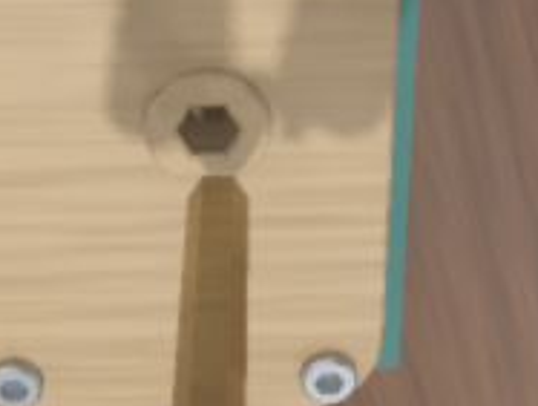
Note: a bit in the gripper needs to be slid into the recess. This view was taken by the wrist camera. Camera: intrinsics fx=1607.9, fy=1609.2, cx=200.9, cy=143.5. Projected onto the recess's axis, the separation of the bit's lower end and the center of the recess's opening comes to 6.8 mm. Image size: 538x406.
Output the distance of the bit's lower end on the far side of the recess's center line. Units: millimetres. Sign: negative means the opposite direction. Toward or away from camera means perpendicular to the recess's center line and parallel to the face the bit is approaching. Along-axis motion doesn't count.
3
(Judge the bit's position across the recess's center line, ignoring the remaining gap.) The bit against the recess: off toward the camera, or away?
away
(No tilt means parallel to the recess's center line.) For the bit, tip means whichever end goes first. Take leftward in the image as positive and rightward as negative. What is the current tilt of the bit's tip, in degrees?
-3°
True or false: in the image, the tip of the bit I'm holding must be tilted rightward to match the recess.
False
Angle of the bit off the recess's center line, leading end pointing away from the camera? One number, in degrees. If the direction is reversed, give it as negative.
1
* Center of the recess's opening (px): [208, 132]
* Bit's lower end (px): [218, 196]
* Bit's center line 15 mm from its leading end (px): [214, 292]
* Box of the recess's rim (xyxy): [177, 108, 238, 157]
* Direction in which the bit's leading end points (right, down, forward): [0.03, -0.50, 0.87]
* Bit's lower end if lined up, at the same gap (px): [209, 171]
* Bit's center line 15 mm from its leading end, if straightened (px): [222, 295]
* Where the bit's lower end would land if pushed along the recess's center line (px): [216, 156]
